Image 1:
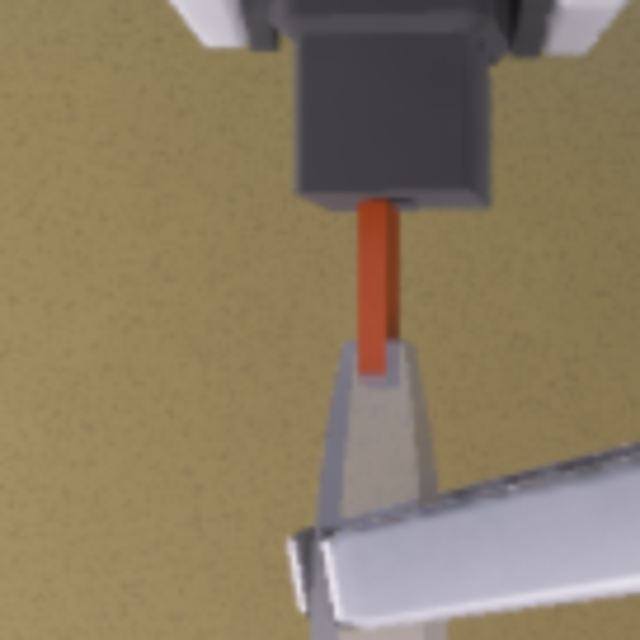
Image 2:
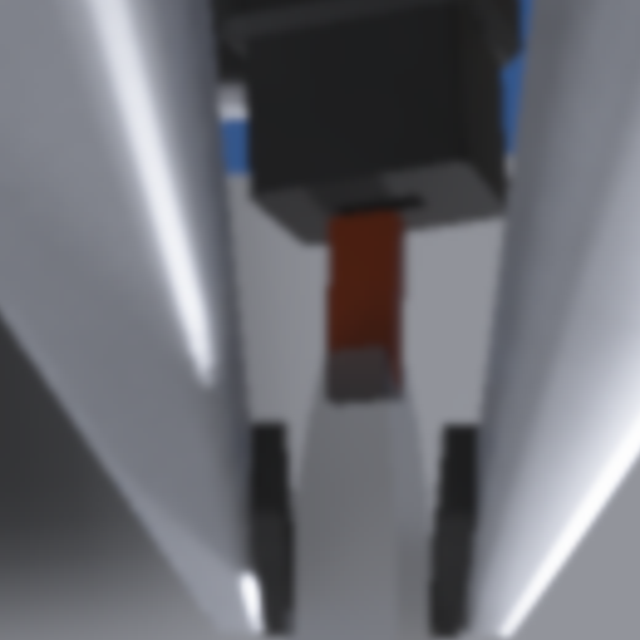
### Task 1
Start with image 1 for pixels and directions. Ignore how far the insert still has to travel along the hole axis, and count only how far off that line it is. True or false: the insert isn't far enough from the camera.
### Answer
True
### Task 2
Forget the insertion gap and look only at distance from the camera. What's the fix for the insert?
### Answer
Move it away from the camera.
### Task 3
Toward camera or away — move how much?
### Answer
1.3 mm away from the camera.
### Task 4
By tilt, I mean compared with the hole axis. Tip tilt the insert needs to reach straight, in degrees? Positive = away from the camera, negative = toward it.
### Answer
-3°
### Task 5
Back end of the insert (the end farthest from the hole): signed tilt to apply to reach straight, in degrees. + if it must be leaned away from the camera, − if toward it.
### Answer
3°
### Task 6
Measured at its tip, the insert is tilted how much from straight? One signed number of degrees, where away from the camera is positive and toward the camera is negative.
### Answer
+3°
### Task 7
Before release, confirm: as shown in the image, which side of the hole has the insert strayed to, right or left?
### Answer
Left
